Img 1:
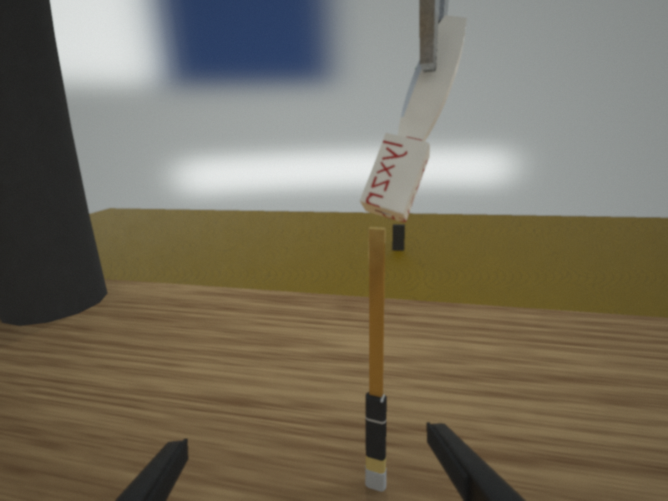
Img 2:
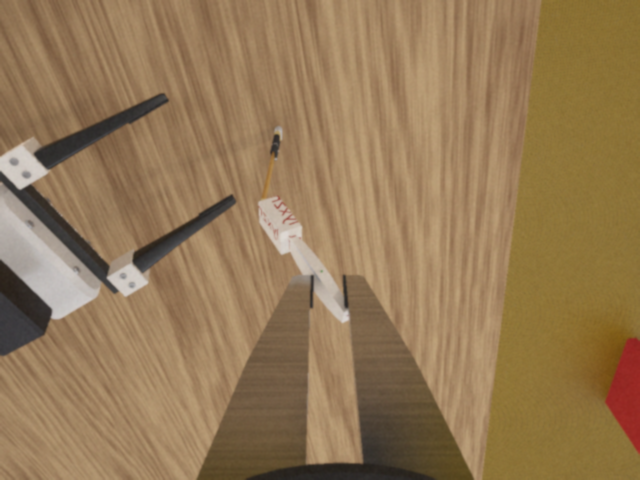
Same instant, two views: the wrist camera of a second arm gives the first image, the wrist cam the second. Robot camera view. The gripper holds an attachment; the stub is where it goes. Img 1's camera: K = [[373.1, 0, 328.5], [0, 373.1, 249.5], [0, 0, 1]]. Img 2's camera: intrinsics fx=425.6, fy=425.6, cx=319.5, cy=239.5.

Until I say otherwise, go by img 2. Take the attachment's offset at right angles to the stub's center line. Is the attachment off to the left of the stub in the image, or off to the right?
It's off to the right.

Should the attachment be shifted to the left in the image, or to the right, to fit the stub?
It should be shifted to the left.

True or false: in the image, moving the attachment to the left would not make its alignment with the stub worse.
True

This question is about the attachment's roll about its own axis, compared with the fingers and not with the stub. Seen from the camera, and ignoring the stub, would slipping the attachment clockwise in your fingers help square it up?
No

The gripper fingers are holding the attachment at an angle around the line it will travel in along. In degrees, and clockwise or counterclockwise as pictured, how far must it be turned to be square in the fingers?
4.1 degrees, counterclockwise

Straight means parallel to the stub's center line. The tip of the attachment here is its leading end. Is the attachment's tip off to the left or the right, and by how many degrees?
The left, 32.5°

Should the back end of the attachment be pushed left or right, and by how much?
Left, 32.5°

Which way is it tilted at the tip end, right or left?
left

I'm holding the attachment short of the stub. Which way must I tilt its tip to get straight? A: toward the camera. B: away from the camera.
B

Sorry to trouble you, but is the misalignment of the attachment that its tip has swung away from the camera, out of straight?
No

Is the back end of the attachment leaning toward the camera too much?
No
